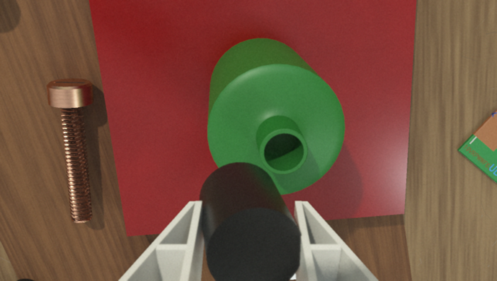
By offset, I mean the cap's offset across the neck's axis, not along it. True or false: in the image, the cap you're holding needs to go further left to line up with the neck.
False
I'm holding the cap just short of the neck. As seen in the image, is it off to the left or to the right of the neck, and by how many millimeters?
To the left, 16.2 mm
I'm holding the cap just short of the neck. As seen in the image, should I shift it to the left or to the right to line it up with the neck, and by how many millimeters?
To the right, 16.2 mm
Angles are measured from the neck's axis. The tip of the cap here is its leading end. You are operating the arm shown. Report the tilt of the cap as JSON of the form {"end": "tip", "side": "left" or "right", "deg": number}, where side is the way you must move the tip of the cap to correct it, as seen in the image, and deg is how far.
{"end": "tip", "side": "right", "deg": 5.4}
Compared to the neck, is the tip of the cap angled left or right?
Left.
